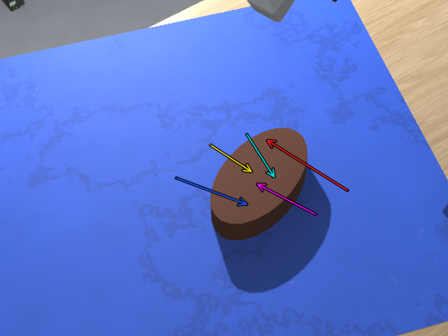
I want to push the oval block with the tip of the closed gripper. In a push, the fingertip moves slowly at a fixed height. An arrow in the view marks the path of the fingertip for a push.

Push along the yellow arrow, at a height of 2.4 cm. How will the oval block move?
It slides along with almost no turn.
